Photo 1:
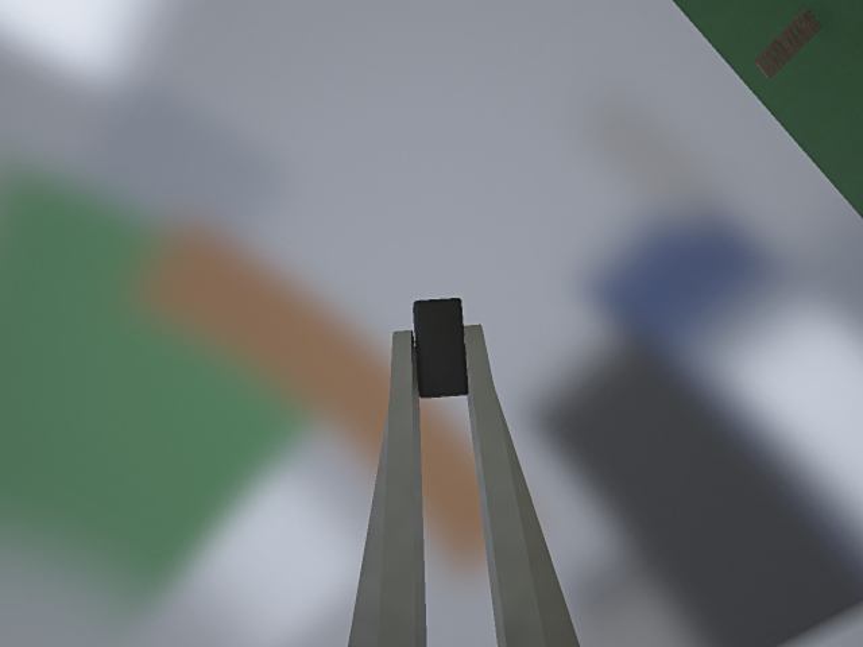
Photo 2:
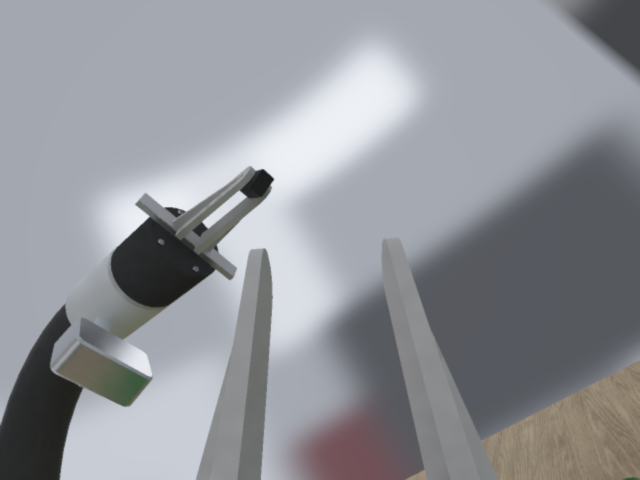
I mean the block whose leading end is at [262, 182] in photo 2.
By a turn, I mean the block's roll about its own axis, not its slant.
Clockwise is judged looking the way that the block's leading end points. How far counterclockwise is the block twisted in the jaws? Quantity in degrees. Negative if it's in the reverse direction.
-4
